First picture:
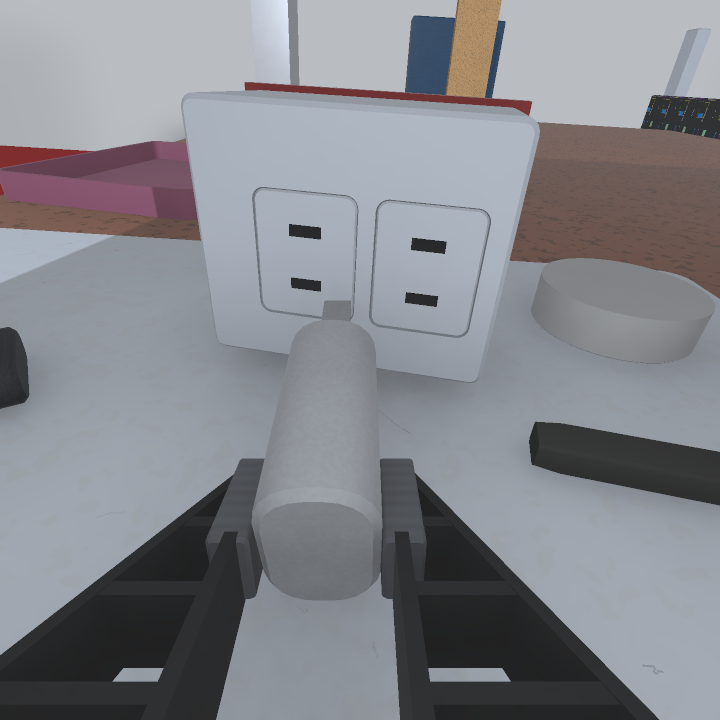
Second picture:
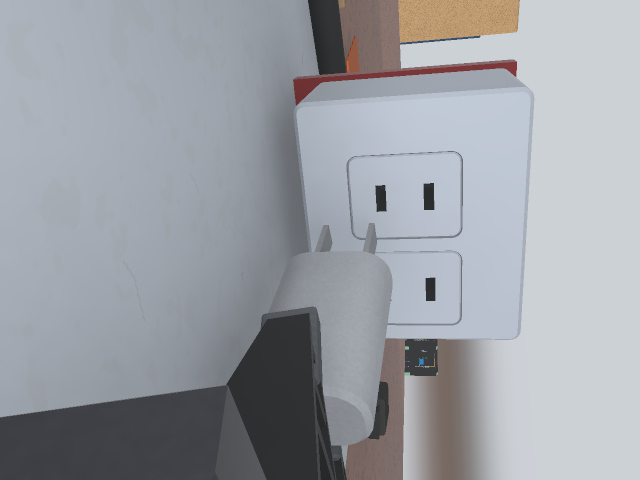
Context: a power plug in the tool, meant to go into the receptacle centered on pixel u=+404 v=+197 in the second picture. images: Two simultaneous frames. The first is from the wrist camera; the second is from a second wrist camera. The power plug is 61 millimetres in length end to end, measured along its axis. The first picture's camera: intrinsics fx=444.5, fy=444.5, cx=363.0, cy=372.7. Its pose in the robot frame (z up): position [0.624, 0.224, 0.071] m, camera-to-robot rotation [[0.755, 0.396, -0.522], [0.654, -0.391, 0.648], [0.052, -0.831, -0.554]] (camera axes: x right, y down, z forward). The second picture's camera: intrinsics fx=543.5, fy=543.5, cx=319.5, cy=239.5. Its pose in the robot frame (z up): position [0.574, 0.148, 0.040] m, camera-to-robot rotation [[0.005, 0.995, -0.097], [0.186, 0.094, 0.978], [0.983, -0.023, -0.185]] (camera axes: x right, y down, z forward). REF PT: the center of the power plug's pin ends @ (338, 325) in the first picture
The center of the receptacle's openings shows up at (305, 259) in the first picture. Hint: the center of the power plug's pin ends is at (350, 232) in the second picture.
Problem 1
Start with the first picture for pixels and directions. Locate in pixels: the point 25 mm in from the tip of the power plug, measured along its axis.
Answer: (333, 389)
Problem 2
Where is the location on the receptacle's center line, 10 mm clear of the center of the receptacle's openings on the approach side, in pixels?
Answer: (291, 274)
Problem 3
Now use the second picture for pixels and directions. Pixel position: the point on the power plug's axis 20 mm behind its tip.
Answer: (338, 278)
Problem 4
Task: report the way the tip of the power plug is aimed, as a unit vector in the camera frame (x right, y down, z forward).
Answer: [0.19, -0.58, 0.79]
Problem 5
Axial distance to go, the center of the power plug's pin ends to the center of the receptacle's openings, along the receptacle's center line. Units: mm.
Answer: 2.0 mm
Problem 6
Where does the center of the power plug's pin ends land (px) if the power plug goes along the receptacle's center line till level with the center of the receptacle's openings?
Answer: (351, 229)
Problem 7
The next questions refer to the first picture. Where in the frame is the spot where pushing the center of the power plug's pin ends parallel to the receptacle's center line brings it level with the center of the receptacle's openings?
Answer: (340, 321)
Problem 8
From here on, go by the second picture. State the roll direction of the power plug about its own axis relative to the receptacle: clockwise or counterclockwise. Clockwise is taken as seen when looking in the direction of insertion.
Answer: counterclockwise
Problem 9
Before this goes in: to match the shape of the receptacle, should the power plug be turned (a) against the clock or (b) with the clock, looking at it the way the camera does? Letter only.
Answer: b
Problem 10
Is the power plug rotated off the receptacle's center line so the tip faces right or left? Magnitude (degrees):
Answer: 1 degree right
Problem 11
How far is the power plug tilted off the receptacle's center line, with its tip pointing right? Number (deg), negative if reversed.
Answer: 1
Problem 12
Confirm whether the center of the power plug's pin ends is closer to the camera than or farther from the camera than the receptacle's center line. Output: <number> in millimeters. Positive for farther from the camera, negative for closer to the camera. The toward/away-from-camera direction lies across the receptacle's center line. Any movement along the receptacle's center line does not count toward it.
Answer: 11.9
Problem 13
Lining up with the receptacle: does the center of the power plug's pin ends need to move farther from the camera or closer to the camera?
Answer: closer
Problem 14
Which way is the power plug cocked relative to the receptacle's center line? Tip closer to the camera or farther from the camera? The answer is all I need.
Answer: closer
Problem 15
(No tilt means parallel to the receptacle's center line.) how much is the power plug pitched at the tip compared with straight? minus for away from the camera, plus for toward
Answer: +12°
